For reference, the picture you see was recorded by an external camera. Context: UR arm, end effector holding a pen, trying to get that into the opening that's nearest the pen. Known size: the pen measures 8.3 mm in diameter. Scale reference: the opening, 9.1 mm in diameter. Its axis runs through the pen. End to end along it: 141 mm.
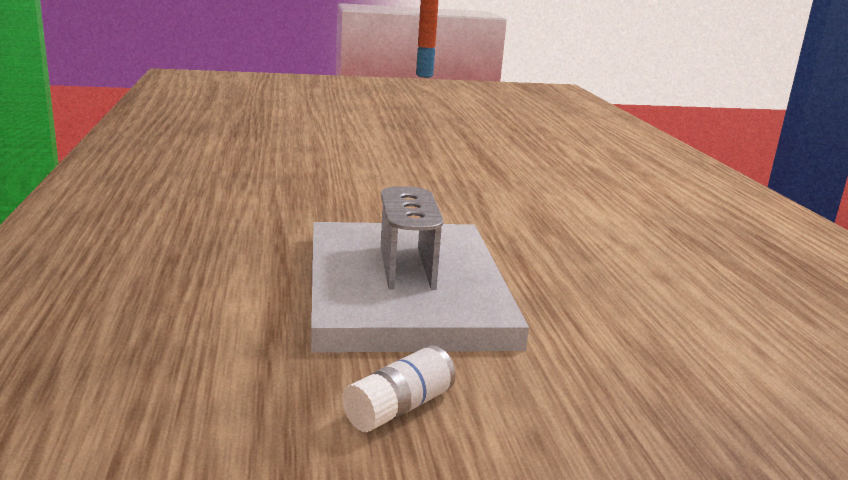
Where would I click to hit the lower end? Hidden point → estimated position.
[424, 76]

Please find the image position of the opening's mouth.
[415, 214]

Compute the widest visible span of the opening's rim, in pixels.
18

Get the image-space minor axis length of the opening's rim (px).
6

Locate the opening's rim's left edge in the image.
[406, 214]

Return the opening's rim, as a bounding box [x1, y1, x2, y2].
[406, 211, 424, 217]

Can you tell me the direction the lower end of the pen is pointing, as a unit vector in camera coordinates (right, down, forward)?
[-0.07, 0.93, 0.36]

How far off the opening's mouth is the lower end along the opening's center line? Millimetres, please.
69.9 mm

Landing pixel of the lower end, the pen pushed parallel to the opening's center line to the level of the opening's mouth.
[415, 214]
